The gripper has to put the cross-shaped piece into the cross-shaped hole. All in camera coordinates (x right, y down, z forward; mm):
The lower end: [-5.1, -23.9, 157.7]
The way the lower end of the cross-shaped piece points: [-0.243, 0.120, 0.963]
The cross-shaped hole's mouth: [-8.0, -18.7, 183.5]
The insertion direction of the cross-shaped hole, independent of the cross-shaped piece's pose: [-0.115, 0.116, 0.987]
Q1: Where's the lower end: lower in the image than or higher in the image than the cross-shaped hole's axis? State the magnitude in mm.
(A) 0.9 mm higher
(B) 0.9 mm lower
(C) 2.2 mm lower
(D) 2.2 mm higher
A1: D
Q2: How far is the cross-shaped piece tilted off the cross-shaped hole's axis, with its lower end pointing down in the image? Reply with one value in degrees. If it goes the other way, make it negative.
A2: 0.4
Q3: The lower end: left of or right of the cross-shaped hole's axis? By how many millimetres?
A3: left, 0.1 mm
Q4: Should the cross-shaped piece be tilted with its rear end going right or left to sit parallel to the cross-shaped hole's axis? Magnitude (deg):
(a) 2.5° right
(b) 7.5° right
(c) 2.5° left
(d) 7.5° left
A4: d
